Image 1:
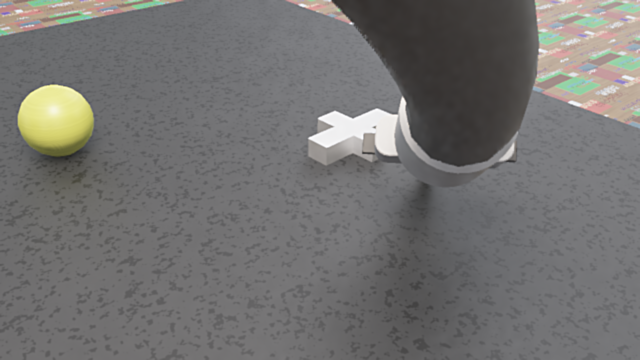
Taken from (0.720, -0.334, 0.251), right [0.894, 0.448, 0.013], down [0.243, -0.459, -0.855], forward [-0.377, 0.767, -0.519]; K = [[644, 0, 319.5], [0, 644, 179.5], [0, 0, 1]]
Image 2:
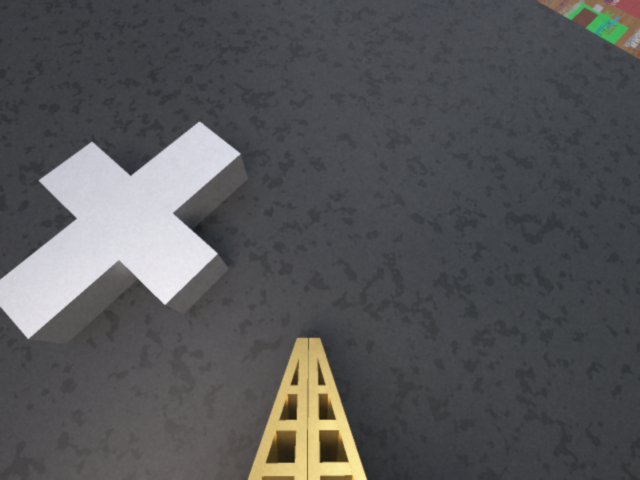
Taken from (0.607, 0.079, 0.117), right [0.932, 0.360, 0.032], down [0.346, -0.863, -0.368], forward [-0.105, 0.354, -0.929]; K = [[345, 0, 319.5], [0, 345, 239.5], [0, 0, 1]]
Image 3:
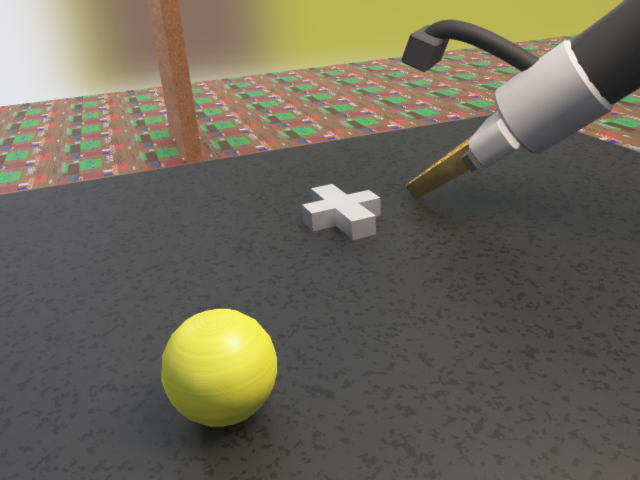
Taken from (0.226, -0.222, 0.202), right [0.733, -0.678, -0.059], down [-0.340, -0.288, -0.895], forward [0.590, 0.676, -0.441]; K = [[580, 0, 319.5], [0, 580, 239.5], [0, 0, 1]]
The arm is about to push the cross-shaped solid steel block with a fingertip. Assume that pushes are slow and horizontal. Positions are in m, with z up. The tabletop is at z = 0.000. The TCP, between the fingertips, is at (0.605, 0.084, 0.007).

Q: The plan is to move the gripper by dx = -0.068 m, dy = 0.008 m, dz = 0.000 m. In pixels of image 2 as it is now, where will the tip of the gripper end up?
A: (126, 254)

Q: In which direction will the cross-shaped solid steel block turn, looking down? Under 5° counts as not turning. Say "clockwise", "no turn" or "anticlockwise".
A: clockwise
